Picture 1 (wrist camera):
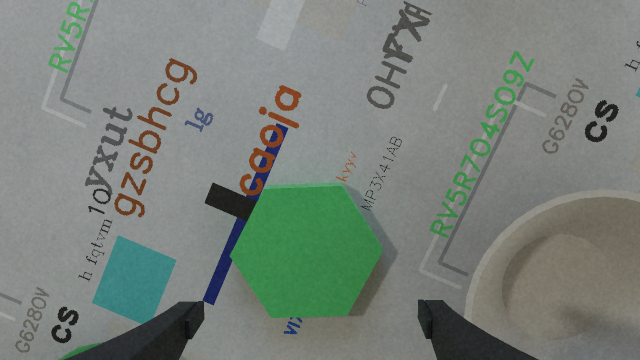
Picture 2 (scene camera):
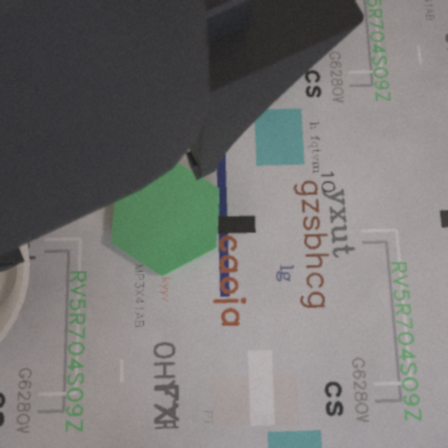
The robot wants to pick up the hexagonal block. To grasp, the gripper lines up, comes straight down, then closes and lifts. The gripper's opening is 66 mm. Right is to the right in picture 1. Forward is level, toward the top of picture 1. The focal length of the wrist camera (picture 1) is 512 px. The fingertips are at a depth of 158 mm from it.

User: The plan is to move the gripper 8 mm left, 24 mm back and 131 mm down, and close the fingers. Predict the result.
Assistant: A finger hits the hexagonal block on the way in.
